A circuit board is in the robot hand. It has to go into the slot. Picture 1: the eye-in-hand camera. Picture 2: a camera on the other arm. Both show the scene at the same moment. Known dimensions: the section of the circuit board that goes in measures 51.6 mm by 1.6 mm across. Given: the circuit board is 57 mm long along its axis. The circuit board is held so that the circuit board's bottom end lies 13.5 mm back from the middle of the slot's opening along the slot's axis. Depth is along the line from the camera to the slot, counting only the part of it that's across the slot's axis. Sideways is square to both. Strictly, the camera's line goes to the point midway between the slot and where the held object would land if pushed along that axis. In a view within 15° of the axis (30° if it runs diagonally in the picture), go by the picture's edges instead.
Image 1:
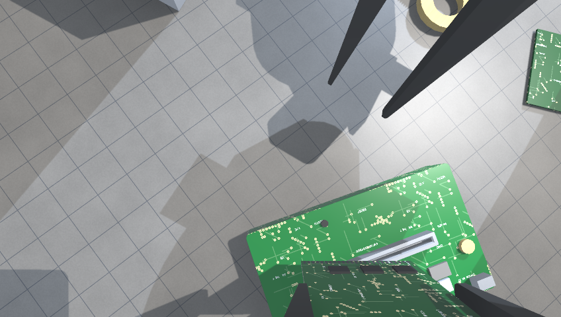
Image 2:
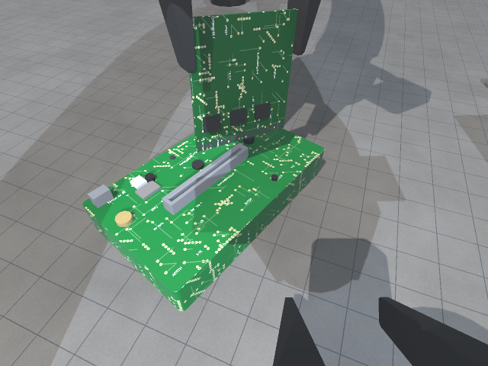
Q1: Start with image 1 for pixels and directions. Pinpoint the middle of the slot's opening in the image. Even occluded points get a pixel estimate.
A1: [387, 257]
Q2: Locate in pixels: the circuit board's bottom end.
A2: [355, 262]
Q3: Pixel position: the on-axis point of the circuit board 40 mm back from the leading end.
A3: [381, 299]
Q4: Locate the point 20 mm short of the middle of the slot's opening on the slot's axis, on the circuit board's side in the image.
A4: [404, 266]
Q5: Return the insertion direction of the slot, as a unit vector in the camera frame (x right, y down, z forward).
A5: [-0.06, 0.10, 0.99]
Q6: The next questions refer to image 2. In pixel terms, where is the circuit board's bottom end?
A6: [243, 138]
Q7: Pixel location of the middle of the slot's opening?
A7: [208, 170]
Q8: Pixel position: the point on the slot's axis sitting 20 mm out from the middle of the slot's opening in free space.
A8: [205, 140]
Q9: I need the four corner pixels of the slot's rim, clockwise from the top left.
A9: [169, 197], [239, 146], [242, 148], [171, 200]
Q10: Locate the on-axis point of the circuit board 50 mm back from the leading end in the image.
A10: [245, 32]
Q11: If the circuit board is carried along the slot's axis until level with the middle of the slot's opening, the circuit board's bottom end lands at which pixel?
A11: [242, 158]
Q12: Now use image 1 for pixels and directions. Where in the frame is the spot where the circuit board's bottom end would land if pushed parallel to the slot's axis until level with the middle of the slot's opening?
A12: [347, 256]
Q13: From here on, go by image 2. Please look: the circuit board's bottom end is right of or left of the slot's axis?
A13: Right
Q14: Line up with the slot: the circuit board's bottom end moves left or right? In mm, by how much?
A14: Left, 19 mm
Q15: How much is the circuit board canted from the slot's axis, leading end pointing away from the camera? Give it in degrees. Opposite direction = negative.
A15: -7
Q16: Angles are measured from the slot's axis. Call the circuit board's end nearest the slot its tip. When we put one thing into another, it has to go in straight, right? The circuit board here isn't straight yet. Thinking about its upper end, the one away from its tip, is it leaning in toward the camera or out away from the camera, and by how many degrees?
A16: Out away from the camera, 7 degrees.
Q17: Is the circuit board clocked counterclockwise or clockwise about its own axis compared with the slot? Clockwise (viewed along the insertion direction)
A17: Clockwise
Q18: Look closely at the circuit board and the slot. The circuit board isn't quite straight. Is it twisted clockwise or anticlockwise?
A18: clockwise
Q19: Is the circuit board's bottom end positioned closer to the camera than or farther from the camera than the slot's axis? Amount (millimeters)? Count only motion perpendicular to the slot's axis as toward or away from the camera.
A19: Farther, 9 mm
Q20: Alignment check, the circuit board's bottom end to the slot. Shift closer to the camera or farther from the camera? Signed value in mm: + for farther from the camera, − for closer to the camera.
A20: -9
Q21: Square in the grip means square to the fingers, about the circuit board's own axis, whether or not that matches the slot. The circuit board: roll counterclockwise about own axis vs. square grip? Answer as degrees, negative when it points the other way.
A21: 0
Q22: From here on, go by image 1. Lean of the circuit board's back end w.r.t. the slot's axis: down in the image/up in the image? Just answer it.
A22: Down
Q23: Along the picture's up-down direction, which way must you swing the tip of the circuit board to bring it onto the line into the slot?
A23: Downward
